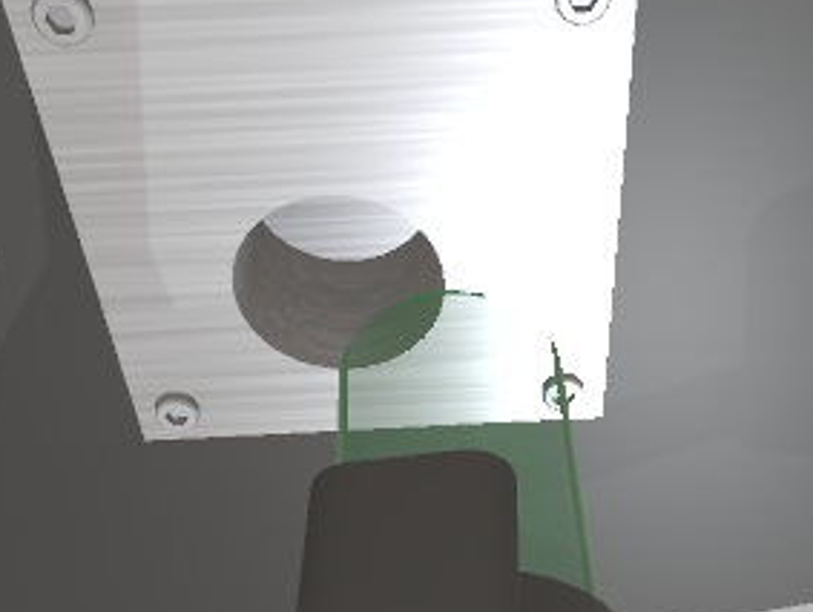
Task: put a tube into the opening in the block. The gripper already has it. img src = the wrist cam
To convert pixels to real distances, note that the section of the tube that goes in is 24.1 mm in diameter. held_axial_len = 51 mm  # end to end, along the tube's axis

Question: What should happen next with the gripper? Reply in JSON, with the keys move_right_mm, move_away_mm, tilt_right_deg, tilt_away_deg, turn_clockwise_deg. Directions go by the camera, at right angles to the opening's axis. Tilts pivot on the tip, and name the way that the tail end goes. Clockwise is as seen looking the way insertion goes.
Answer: {"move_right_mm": -12.4, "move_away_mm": 2.9, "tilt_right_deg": 0, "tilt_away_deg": 0, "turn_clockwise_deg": 0}
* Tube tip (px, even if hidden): (450, 375)
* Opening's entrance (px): (339, 288)
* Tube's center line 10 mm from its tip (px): (454, 440)
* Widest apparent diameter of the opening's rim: 213 px
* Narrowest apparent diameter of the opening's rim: 172 px
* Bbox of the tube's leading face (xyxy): [350, 294, 549, 446]
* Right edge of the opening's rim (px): (445, 288)
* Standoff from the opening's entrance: 19 mm
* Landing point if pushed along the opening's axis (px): (444, 267)
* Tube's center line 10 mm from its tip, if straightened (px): (454, 440)
